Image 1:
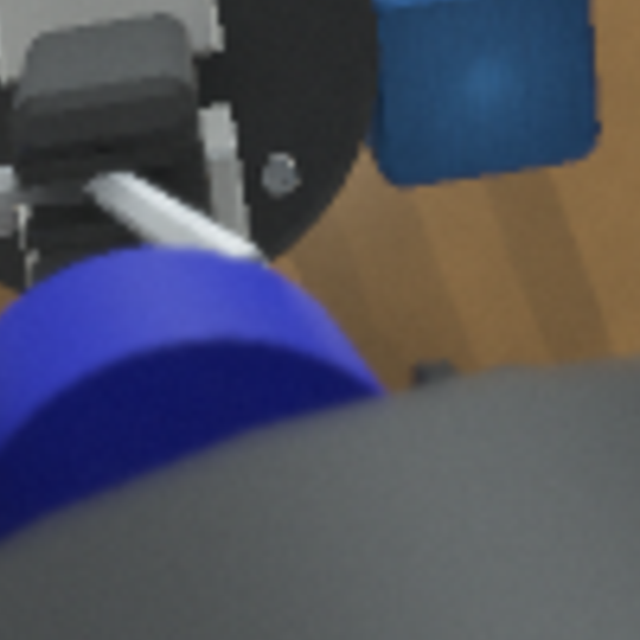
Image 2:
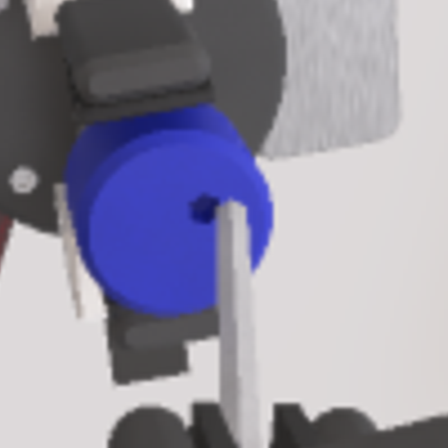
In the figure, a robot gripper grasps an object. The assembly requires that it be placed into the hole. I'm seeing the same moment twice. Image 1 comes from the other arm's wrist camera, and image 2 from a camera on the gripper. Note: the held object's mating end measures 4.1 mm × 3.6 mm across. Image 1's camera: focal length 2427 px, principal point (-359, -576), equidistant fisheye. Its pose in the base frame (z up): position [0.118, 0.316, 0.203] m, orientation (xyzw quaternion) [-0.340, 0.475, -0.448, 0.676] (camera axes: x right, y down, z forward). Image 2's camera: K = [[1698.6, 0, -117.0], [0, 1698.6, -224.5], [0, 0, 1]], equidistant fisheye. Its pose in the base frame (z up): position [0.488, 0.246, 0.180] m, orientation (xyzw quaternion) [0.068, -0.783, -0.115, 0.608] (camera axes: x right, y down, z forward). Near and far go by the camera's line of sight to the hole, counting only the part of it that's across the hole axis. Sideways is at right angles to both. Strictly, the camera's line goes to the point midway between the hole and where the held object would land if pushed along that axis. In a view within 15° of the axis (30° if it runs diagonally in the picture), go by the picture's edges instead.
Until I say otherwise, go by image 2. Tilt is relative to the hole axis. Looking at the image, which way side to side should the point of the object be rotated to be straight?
Left
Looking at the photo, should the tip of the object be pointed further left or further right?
It should be pointed further left.
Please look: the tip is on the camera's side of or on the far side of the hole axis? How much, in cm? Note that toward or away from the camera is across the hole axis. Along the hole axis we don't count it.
Camera's side, 0.73 cm
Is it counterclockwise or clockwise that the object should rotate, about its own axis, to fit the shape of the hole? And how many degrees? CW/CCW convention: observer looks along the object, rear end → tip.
Counterclockwise, 4°
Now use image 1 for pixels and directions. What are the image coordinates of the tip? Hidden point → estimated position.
(244, 276)
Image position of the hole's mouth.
(187, 385)
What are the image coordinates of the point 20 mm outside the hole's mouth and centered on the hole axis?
(142, 293)
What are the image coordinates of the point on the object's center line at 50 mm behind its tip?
(141, 208)
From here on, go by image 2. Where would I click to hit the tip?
(231, 215)
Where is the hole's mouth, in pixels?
(204, 209)
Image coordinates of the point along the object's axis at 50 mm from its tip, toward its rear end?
(239, 411)
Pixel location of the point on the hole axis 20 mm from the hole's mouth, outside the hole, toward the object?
(231, 264)
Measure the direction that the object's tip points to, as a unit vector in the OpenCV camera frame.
[0.18, -0.12, 0.98]
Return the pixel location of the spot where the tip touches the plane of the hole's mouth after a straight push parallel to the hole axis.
(200, 154)
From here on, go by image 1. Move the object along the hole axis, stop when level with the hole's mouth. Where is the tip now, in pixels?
(312, 380)
